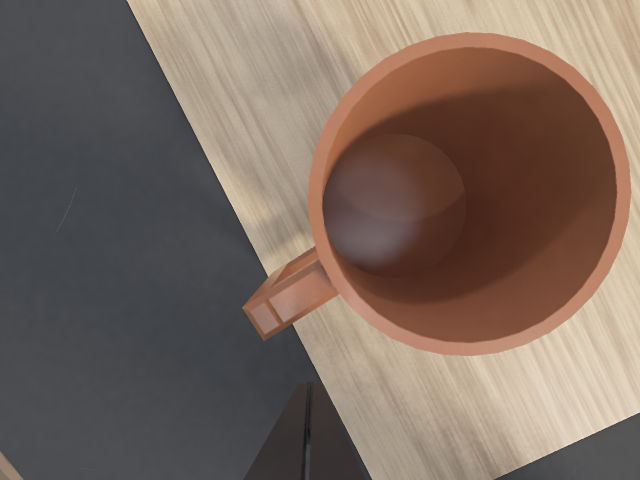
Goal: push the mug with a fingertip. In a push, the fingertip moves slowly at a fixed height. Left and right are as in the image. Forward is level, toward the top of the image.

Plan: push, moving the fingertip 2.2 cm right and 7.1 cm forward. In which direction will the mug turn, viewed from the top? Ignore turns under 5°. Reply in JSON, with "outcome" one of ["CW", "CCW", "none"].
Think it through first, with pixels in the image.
The push goes from [310, 389] to [381, 168].
In the image, it goes mostly up.
The center of mass is at [400, 212]. Projected to the push's height, it's at [423, 212].
The push's line passes left of the center of mass.
Pushing up, left of the center of mass, turns it clockwise.
Answer: {"outcome": "CW"}
